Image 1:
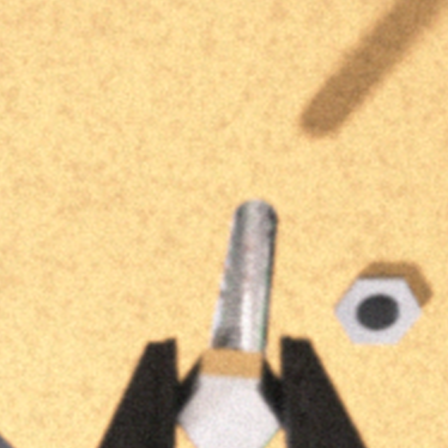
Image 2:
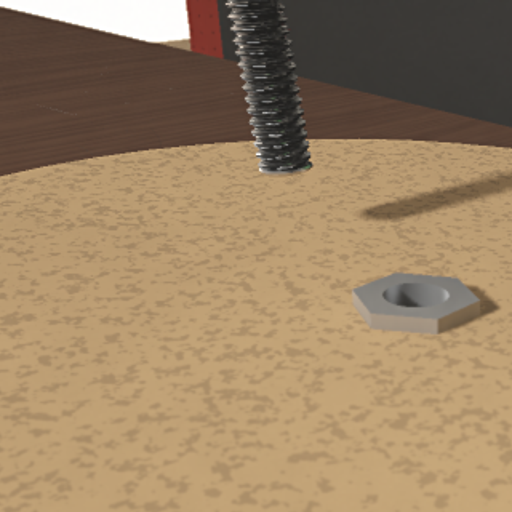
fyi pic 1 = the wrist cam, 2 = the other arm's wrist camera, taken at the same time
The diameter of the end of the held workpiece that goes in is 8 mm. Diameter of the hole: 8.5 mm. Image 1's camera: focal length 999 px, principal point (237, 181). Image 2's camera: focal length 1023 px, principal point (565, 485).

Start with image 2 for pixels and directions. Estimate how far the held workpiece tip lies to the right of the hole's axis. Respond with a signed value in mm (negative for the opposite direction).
-16.5
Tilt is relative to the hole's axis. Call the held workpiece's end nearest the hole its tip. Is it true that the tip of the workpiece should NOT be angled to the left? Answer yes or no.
no
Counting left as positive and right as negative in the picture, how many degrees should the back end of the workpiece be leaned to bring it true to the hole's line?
-6°
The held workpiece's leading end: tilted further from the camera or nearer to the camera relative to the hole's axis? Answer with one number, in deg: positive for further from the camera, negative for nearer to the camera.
-2
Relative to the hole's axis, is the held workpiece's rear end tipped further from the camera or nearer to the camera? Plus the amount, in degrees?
Further, 2 degrees
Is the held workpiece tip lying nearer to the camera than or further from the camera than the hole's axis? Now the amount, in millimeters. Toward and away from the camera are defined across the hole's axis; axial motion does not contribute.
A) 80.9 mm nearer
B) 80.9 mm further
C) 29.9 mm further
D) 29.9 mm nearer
C
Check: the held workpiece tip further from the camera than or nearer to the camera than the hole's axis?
Further
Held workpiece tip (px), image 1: (255, 217)
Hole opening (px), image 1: (378, 312)
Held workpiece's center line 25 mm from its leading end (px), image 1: (244, 299)
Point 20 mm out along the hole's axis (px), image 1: (395, 379)
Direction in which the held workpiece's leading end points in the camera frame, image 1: [0.08, -0.45, 0.89]
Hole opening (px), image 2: (415, 294)
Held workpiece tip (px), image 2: (286, 170)
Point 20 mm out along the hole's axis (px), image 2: (412, 136)
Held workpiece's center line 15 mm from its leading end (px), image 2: (266, 61)
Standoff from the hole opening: 7.7 mm
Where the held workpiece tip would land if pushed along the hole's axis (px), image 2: (291, 221)
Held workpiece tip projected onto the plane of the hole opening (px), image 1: (254, 196)
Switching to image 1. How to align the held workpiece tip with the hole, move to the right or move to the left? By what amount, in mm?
Right, 18.3 mm
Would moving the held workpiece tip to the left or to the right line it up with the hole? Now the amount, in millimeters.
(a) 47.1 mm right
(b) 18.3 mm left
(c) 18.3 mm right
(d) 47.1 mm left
c
